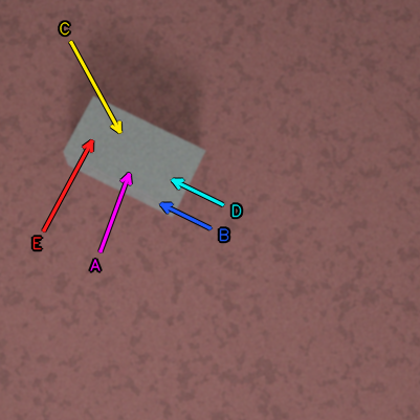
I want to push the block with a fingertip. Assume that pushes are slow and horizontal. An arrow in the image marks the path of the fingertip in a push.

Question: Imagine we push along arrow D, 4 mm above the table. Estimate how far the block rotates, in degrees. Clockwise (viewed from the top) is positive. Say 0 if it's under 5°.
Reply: 0
